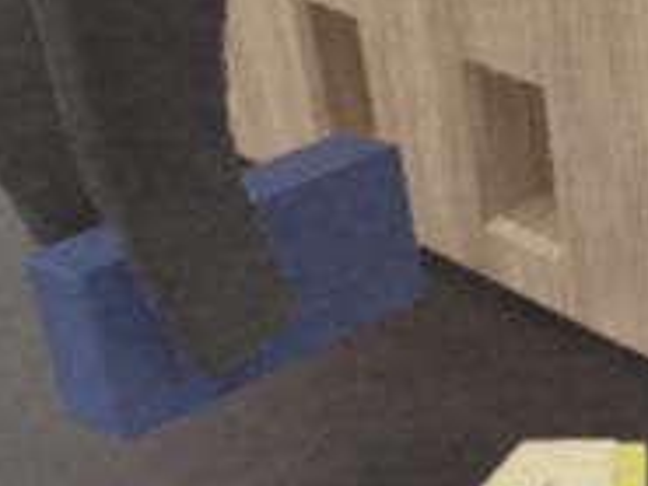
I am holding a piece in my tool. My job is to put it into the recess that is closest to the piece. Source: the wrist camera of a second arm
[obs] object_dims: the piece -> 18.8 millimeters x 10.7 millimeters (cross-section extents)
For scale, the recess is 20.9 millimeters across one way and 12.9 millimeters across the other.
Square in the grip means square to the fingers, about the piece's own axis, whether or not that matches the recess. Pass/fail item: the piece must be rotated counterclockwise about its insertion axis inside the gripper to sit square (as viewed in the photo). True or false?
False
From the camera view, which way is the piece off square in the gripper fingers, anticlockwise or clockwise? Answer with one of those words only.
anticlockwise
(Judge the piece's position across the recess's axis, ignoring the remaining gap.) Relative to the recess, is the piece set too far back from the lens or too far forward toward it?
Too far back from the lens, 2 mm.
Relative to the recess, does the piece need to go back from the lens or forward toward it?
Forward toward the lens, 2 mm.
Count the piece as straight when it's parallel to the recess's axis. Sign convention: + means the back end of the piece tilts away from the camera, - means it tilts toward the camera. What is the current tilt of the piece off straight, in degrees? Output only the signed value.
-7
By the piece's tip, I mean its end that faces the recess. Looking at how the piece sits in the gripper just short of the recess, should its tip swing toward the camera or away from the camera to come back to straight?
Its tip should swing 7° toward the camera.
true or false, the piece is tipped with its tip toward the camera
false
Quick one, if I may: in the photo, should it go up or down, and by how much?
Down, 1 mm
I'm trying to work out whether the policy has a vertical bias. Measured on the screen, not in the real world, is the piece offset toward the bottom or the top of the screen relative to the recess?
Top
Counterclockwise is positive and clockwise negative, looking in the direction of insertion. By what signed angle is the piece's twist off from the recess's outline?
+7°
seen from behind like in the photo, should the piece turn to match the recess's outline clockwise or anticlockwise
clockwise
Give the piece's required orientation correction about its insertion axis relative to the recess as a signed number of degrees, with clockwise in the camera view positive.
7°
